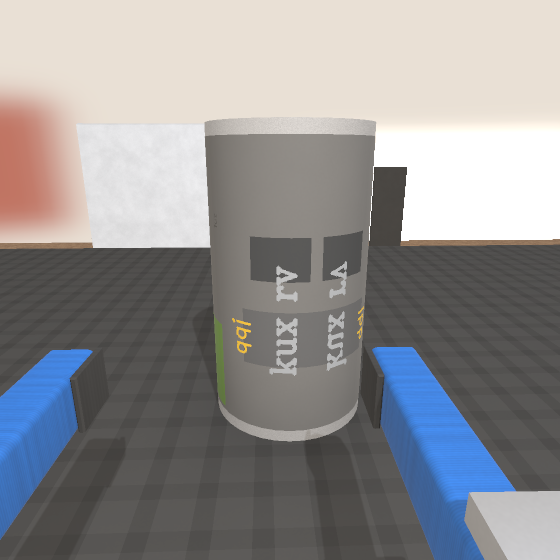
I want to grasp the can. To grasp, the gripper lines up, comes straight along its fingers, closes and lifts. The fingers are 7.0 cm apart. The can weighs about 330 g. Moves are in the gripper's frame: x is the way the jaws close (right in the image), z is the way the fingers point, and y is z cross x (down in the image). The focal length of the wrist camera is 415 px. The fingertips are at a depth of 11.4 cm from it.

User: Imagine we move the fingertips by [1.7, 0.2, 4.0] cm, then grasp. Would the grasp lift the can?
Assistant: No.
